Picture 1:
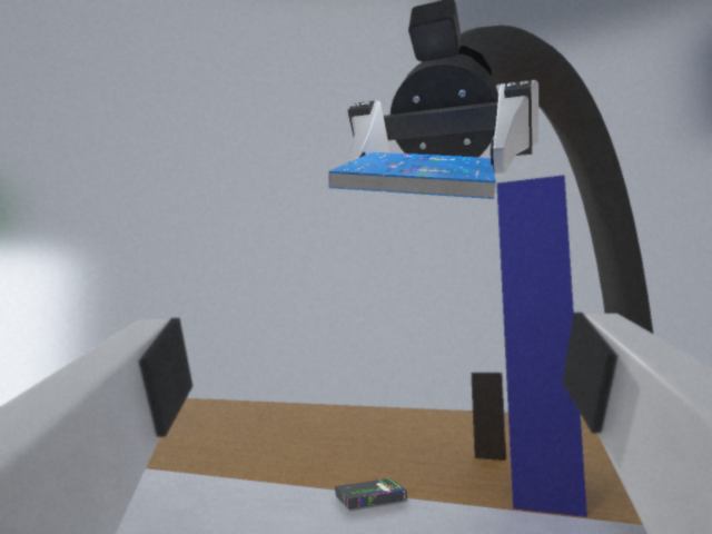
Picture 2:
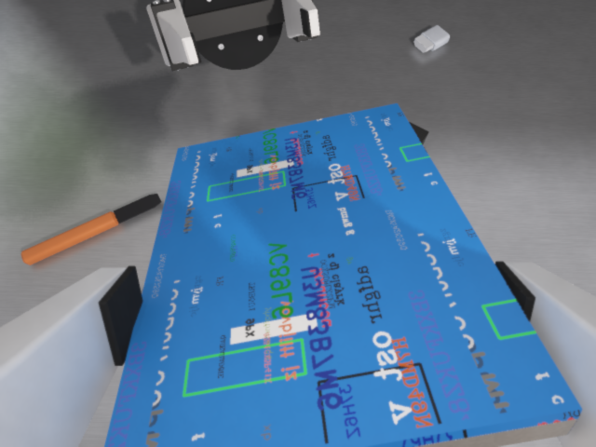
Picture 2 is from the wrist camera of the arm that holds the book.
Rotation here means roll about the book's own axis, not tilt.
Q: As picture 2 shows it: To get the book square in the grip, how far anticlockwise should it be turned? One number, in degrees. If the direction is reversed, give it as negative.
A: -8

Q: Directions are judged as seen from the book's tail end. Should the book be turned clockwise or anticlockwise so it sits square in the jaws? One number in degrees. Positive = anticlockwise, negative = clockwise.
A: -8

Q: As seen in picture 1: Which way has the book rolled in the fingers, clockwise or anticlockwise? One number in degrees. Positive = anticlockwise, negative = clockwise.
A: -8

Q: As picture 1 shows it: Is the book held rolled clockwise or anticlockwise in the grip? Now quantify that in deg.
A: 8° clockwise
